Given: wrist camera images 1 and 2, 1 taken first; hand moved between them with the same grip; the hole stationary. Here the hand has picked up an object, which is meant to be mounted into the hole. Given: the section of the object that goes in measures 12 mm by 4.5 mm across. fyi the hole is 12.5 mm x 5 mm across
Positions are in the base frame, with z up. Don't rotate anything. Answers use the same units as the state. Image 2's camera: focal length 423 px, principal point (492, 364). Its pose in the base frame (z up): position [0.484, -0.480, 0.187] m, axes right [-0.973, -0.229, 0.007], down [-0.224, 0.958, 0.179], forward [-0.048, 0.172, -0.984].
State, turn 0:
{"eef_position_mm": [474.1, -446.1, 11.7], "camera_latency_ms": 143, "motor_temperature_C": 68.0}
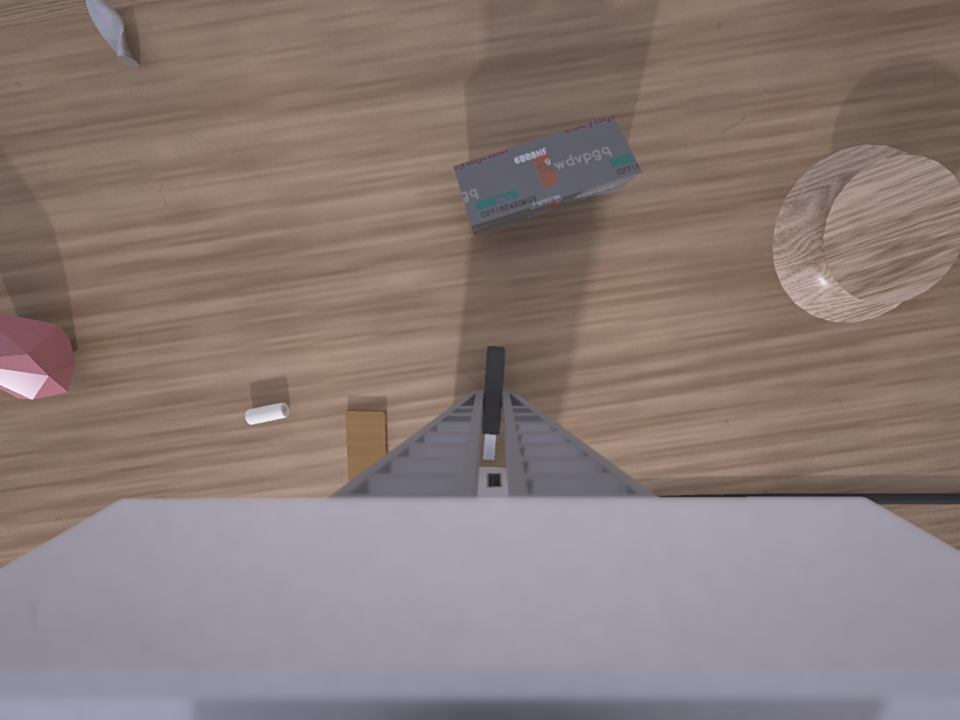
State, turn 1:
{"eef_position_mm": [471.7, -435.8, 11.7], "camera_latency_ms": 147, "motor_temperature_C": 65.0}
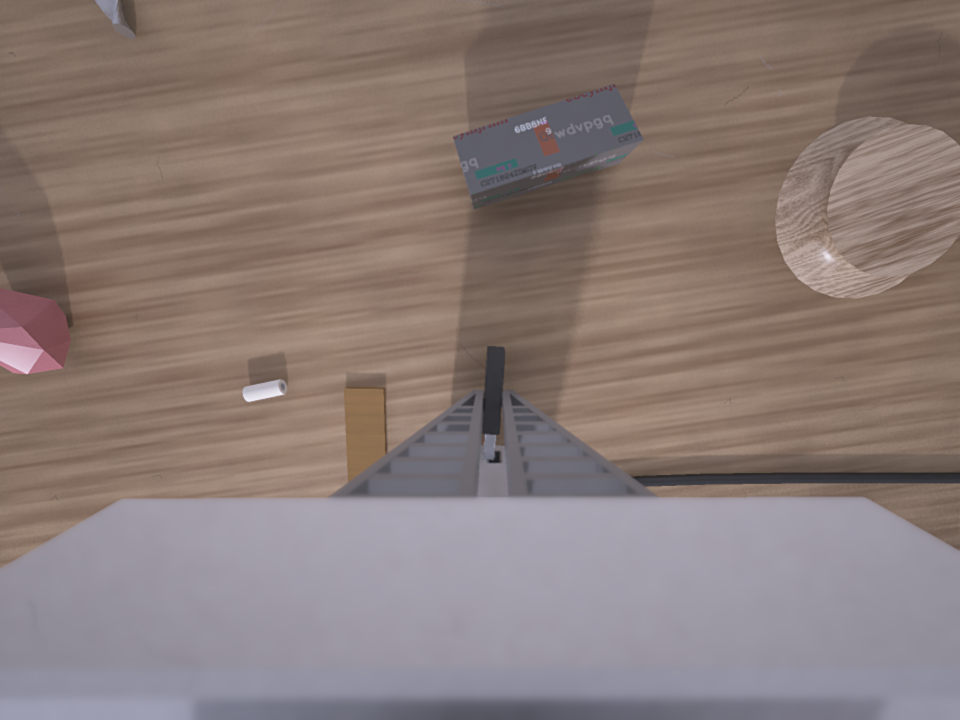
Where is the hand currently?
[471.7, -435.8, 11.7]
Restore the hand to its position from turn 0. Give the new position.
[474.1, -446.1, 11.7]
